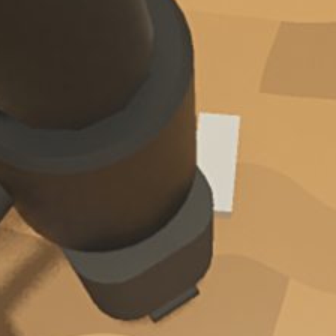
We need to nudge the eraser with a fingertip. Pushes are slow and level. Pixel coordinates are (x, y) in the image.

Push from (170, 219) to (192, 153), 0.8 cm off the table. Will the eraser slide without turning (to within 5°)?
Yes
